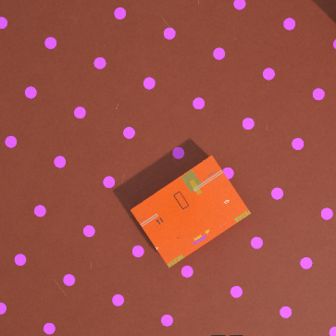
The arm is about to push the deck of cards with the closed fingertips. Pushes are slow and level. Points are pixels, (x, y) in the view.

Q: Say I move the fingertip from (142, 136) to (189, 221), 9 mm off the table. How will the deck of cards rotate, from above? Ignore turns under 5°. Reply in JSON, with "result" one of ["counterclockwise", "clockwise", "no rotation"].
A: {"result": "counterclockwise"}
